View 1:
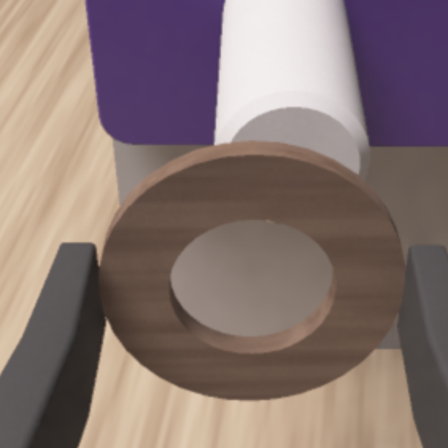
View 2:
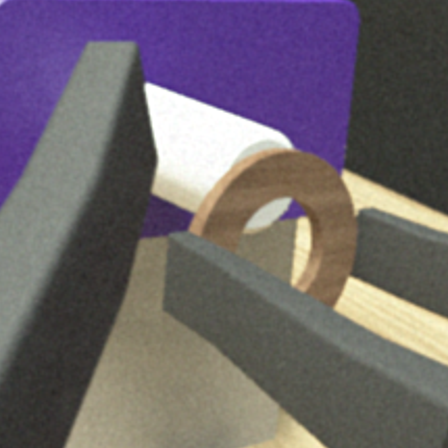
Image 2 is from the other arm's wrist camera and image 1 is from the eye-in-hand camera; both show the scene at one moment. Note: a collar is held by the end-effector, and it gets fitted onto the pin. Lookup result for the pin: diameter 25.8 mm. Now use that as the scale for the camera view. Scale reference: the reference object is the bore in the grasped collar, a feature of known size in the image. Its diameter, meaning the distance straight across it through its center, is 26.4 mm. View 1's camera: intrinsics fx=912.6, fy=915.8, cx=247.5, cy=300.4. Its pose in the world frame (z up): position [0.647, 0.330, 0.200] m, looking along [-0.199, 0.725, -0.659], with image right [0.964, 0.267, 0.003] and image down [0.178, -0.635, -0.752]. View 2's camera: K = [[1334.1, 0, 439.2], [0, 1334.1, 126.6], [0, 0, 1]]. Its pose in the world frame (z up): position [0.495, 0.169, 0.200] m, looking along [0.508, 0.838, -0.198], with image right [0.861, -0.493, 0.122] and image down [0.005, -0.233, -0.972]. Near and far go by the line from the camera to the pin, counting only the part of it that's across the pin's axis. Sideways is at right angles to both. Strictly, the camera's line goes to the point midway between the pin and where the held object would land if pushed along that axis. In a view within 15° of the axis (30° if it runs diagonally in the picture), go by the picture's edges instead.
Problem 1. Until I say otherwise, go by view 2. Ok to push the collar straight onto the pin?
No. Tilt the collar's rear end 4° down in the image, pivoting on its leading end. Shift the collar 13.5 mm up in the image and 1.0 mm away from the camera. Then push it straight on.
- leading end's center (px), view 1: x=251, y=273
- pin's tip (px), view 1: x=292, y=167
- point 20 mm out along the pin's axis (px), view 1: x=295, y=242
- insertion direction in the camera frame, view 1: [0.01, -0.66, 0.75]
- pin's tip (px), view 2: x=260, y=183
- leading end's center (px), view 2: x=267, y=250
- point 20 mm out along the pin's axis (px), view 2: x=313, y=206
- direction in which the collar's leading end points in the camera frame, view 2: [-0.73, -0.17, 0.66]
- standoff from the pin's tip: 13.0 mm
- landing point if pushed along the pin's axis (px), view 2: x=234, y=234
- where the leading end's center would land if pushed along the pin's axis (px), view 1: x=252, y=225
